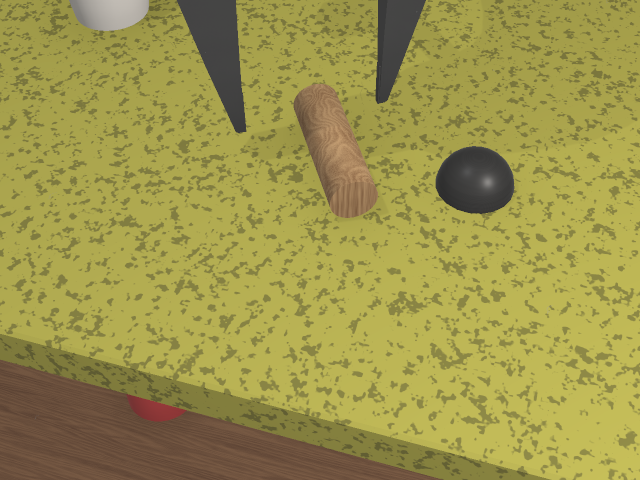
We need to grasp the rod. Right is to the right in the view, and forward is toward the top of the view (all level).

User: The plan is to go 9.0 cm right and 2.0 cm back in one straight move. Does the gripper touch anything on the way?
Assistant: Yes
